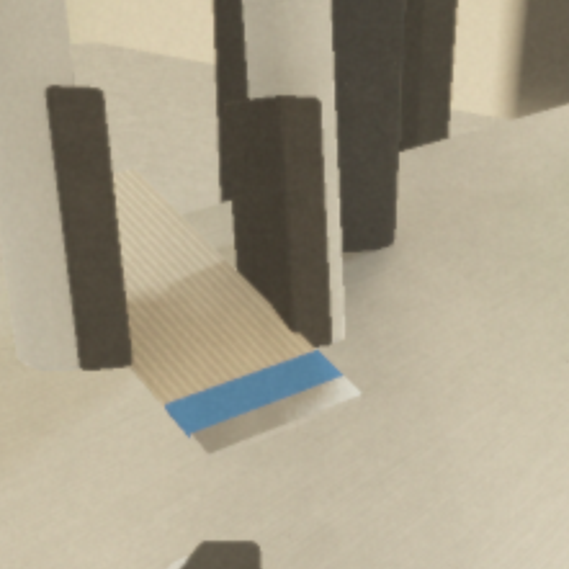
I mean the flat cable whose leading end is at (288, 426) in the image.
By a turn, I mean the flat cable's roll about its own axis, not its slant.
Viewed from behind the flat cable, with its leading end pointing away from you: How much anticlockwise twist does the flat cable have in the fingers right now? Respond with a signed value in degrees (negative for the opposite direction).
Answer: -9
